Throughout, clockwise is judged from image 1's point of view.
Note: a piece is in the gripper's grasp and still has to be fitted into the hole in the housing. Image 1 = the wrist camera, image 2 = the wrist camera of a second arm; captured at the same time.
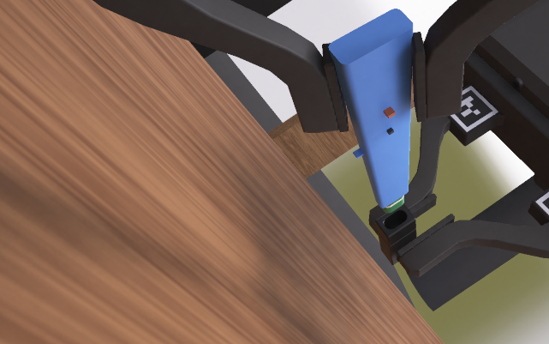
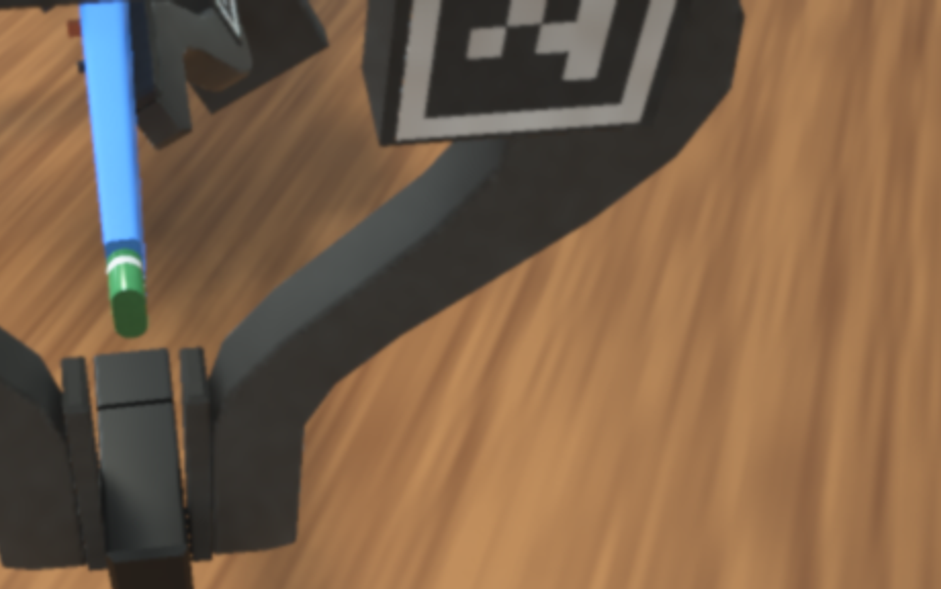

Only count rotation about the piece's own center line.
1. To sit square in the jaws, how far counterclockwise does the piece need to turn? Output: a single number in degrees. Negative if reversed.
-28
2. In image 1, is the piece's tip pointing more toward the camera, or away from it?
away
